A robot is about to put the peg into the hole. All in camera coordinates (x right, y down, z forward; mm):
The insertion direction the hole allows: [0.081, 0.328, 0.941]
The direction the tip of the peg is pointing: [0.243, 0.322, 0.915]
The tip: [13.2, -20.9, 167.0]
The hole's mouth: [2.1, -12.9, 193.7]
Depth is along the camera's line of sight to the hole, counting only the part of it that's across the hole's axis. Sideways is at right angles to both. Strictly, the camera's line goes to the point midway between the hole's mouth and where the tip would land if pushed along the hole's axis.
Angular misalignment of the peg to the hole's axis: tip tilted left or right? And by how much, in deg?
right, 9 deg
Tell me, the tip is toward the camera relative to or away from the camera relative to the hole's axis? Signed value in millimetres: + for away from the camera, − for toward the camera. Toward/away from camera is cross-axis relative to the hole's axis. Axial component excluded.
-2.2
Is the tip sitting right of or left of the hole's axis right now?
right
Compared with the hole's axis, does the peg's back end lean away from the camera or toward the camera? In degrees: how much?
away, 1 deg
